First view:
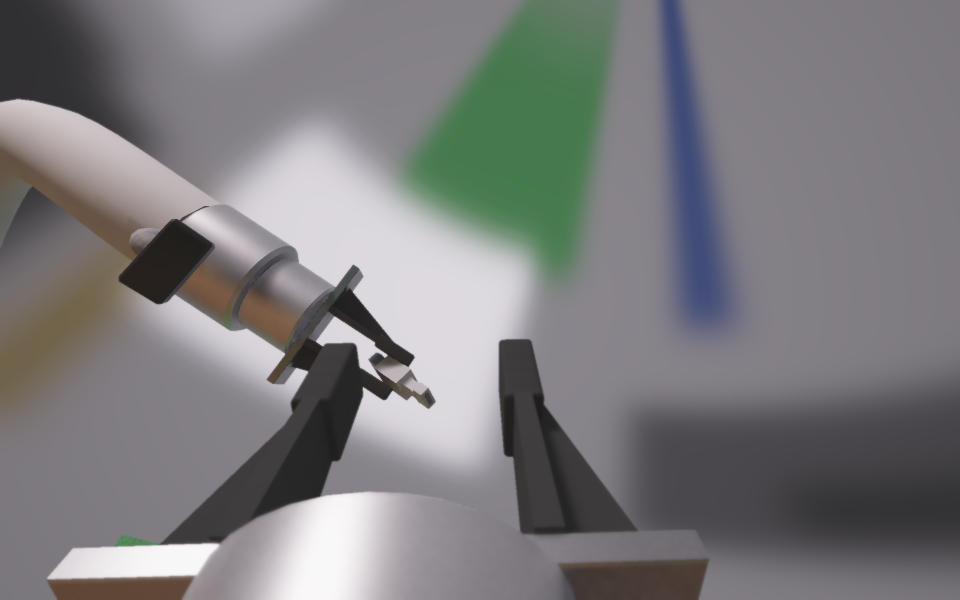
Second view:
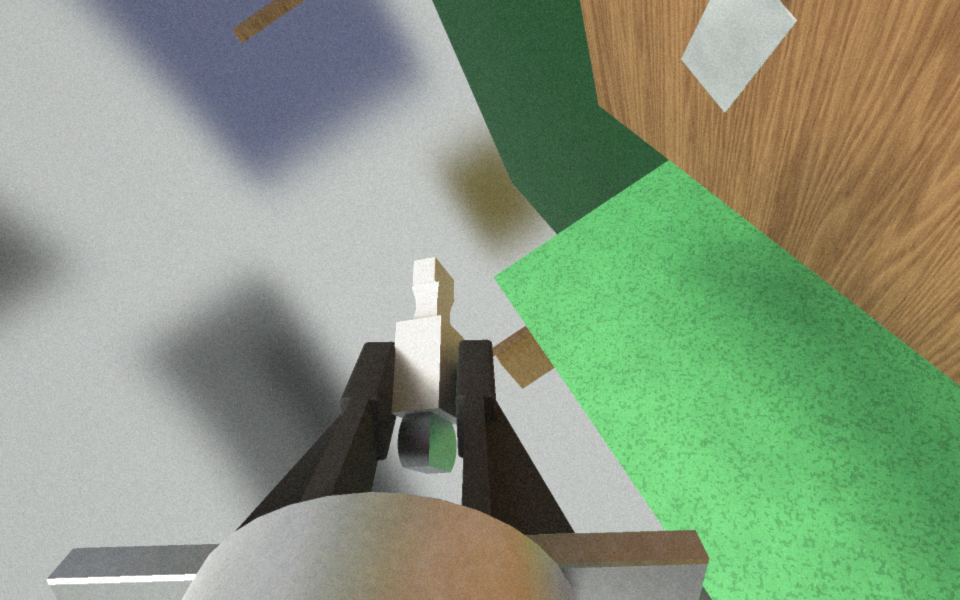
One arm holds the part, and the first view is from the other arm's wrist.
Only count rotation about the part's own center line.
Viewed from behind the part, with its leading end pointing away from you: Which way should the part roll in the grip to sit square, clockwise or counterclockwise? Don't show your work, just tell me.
clockwise
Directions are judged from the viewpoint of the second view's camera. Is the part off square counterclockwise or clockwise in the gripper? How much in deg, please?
counterclockwise, 18°
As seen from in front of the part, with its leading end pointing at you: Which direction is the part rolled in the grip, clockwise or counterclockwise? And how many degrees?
clockwise, 18°
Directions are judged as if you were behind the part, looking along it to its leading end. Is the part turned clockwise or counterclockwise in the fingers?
counterclockwise
